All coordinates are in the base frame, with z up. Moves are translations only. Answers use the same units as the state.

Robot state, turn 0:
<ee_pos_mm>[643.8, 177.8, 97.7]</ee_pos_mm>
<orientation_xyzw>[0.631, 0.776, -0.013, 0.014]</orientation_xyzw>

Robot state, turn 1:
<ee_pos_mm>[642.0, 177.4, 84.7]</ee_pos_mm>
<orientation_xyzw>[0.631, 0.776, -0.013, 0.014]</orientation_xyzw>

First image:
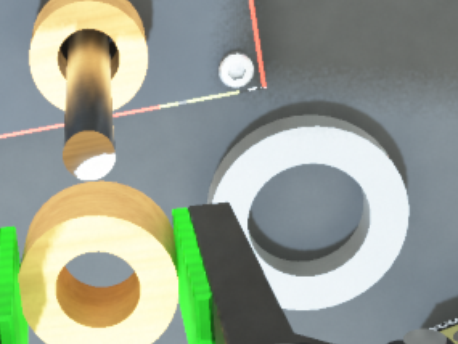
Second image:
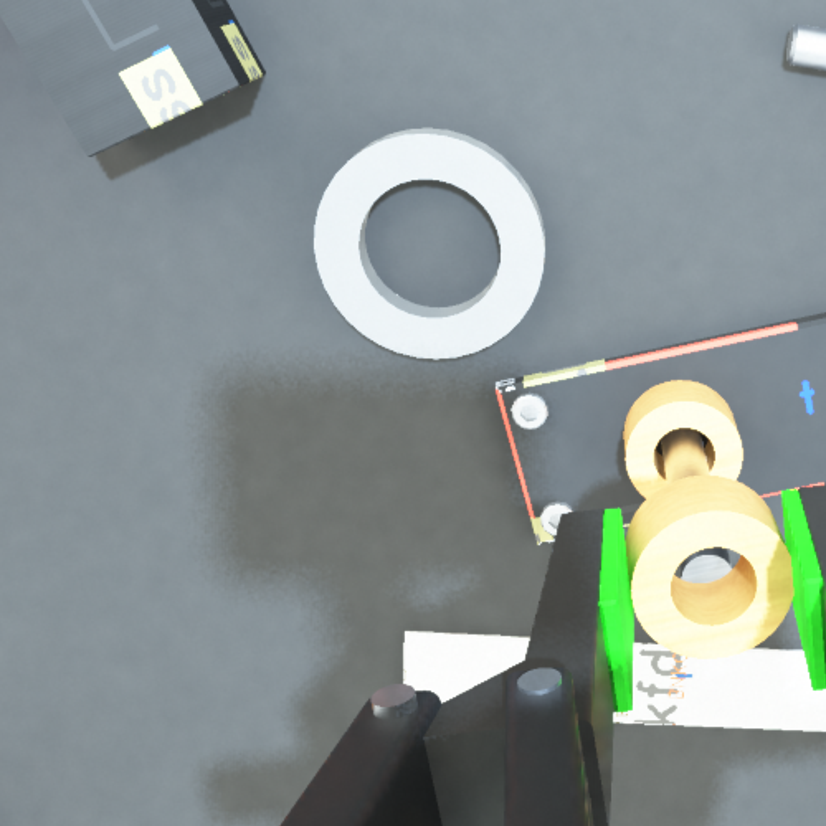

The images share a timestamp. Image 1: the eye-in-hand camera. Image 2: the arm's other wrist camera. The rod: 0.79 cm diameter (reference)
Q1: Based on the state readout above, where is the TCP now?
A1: [642.0, 177.4, 84.7]
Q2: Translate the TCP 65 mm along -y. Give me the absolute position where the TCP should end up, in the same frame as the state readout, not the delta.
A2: [642.0, 112.4, 84.7]
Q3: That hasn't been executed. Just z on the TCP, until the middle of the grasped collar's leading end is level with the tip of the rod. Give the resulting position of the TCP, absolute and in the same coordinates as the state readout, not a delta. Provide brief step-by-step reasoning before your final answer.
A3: Now at [642.0, 177.4, 84.7]
Move by [0.0, 0.0, -11.3]
x: 642.0 + 0.0 = 642.0
y: 177.4 + 0.0 = 177.4
z: 84.7 - 11.3 = 73.4
Final answer: [642.0, 177.4, 73.4]
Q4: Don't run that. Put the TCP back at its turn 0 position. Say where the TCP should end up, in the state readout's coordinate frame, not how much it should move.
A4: [643.8, 177.8, 97.7]
